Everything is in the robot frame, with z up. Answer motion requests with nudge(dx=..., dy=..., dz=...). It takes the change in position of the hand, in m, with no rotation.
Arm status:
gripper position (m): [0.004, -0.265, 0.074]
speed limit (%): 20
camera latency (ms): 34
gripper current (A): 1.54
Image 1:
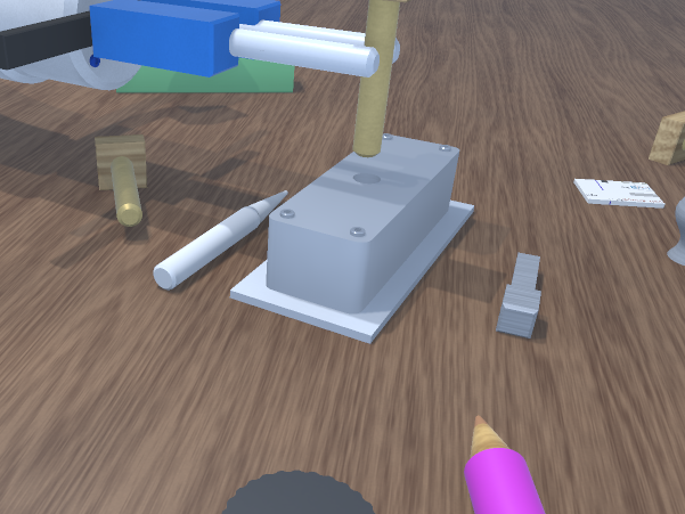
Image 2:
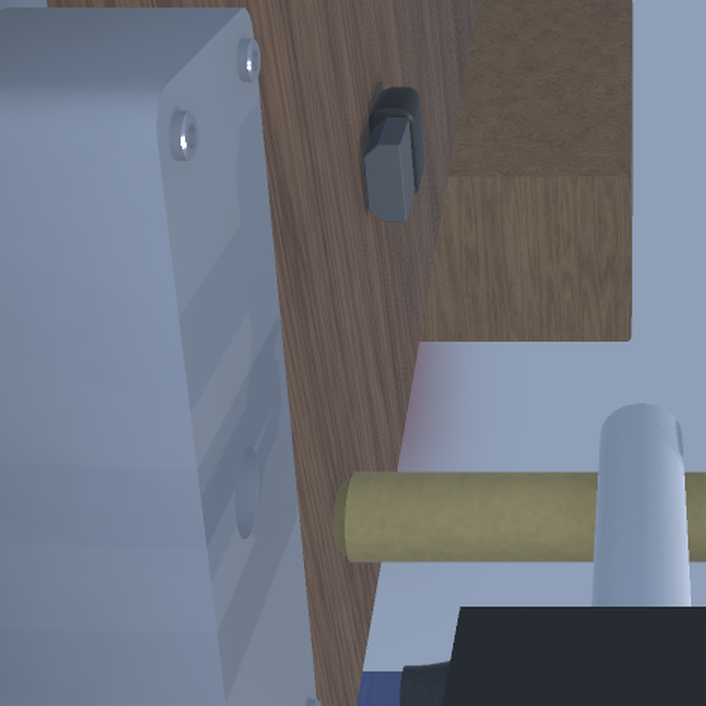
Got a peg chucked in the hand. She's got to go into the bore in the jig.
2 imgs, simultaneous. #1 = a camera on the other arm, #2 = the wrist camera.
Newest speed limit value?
20%
